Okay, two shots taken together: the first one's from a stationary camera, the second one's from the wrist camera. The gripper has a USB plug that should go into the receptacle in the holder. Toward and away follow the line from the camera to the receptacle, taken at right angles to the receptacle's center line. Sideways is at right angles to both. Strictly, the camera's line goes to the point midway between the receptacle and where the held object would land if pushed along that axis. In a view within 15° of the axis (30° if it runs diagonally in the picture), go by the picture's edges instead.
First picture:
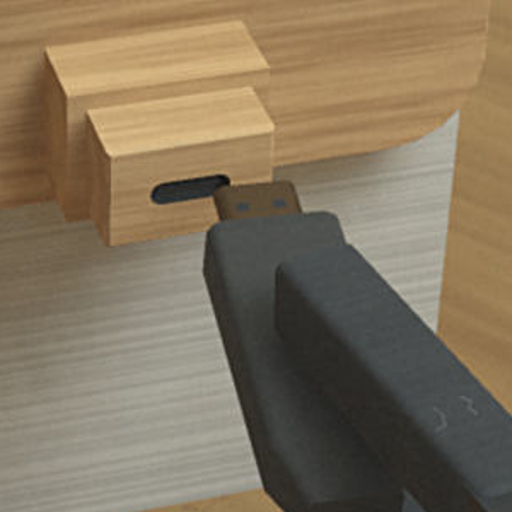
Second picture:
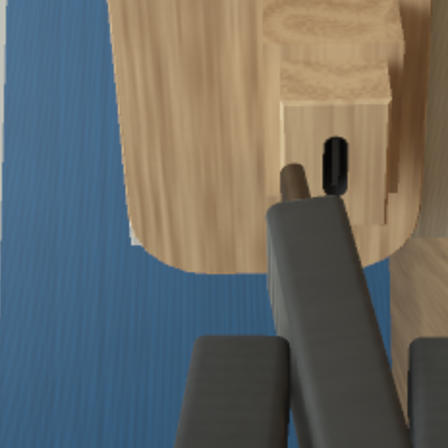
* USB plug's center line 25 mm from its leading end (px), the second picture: (341, 402)
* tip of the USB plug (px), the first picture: (252, 190)
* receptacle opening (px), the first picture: (190, 189)
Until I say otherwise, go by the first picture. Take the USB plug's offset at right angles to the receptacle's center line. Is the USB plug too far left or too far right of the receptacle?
right
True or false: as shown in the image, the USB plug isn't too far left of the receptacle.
True
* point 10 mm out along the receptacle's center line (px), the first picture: (220, 247)
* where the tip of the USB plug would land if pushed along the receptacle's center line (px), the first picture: (227, 145)
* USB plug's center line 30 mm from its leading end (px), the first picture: (326, 426)
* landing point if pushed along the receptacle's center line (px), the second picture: (291, 140)
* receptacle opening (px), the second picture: (335, 167)
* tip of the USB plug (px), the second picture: (292, 190)
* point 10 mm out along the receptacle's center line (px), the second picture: (339, 230)
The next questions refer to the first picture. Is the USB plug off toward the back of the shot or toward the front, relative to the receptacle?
Toward the front
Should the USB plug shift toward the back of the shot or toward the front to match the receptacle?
Toward the back
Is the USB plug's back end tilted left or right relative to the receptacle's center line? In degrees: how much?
left, 9°
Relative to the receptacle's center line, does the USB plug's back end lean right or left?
left
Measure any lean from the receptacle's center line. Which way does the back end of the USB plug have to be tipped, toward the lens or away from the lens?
Toward the lens
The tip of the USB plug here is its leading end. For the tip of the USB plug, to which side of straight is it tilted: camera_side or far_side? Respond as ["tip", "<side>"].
["tip", "camera_side"]
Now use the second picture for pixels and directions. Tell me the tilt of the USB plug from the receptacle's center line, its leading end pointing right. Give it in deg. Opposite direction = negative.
-9
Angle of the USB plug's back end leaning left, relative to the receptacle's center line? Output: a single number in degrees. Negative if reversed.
-9
